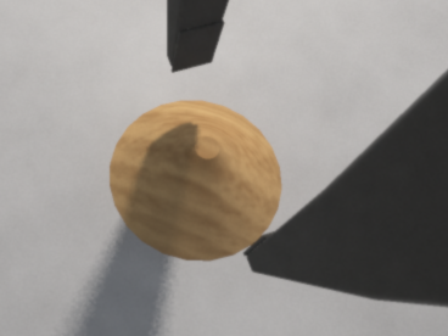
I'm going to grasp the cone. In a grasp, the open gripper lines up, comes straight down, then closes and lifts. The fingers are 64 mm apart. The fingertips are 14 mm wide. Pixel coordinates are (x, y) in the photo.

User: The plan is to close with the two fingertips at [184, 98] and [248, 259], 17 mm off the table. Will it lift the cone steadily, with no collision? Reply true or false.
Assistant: false
